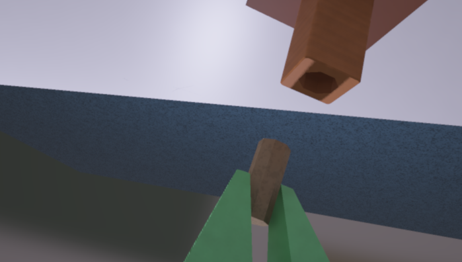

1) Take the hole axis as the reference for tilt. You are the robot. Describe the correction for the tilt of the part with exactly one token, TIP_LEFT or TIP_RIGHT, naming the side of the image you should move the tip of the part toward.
TIP_LEFT
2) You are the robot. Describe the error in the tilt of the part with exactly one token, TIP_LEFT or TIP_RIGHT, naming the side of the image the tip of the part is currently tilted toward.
TIP_RIGHT
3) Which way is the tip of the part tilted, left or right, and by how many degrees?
Right, 4 degrees
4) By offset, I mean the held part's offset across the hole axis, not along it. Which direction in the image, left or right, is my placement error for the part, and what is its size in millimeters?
Left, 9 mm
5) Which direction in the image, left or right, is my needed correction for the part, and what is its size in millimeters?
Right, 9 mm
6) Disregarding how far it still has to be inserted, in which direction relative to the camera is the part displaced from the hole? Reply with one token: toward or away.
away
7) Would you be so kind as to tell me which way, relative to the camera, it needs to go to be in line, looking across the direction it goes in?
Toward the camera
